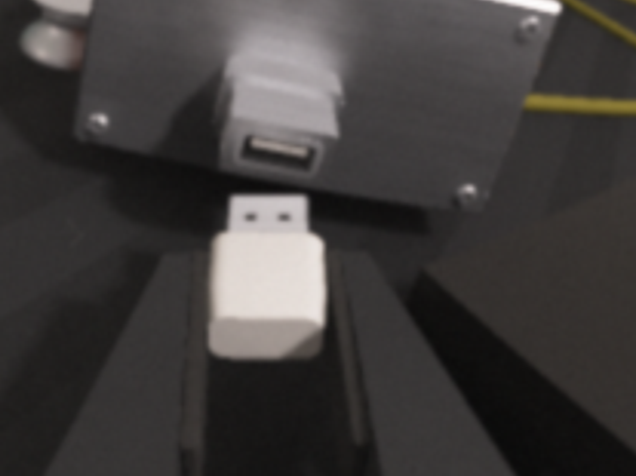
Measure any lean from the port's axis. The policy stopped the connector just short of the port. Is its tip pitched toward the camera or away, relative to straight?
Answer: Its tip is pitched toward the camera.
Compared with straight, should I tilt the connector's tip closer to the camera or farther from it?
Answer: Farther from the camera.
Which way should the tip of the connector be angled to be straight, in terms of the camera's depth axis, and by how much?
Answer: Away from the camera, 2.5°
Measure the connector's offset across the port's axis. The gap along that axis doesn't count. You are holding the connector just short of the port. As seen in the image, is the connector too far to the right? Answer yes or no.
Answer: No
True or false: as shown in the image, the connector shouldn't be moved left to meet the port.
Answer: True
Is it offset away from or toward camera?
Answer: Away
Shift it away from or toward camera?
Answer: Toward
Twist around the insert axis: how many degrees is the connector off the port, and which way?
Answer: 12.2°, counterclockwise
